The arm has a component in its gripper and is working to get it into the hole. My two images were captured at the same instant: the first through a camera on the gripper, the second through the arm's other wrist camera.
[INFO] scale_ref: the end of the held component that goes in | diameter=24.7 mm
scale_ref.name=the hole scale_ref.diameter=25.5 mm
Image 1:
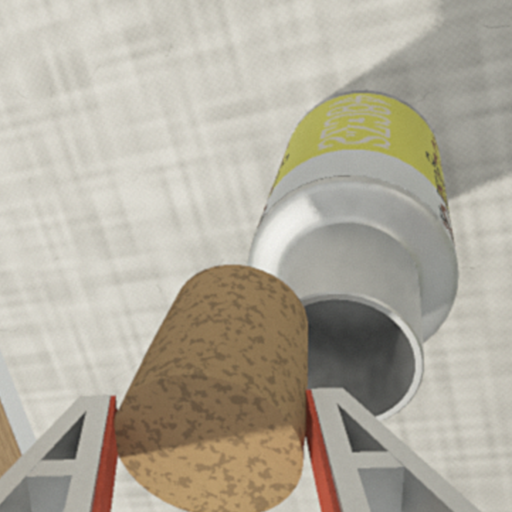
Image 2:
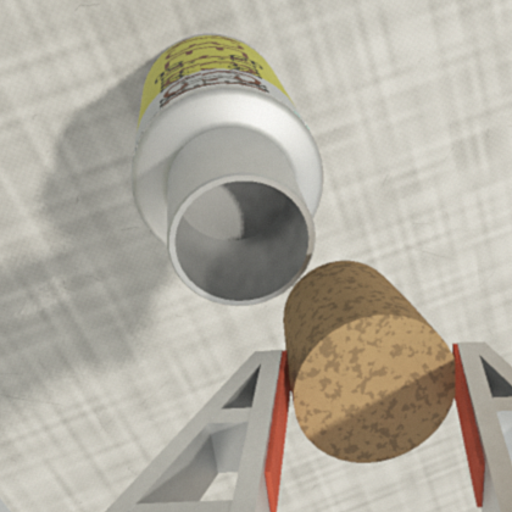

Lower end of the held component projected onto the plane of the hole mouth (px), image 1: [249, 291]
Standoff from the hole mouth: 10 mm

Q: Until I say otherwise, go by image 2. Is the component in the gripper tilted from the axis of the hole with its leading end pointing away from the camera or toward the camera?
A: Away

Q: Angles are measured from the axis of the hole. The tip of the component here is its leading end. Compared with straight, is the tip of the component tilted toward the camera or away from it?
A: The tip is tilted 6° away from the camera.
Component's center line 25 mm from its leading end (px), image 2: [371, 378]

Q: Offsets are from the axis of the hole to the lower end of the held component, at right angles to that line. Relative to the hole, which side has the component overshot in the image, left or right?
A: Right
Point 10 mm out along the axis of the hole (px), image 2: [248, 266]
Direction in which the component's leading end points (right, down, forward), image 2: [-0.23, -0.35, 0.91]
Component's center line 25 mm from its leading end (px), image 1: [211, 428]
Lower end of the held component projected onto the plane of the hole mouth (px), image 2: [330, 289]
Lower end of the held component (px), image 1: [239, 321]
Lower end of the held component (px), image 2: [340, 314]
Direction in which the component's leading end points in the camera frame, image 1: [0.23, -0.48, 0.84]
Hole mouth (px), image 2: [243, 243]
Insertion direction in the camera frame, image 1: [0.25, -0.38, 0.89]

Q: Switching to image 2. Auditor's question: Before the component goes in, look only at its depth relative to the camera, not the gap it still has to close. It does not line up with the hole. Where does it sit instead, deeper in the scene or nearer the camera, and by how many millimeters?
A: Deeper in the scene, 16 mm

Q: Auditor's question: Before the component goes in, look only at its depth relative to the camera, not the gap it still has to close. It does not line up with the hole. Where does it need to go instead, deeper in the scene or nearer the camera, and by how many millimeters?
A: Nearer the camera, 16 mm
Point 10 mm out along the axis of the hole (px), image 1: [337, 395]
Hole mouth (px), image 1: [340, 362]

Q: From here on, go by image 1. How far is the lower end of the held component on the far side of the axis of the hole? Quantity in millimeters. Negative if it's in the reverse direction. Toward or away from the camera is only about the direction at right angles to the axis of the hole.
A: -10

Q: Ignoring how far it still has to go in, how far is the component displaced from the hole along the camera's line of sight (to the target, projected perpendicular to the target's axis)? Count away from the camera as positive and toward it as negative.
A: -10 mm
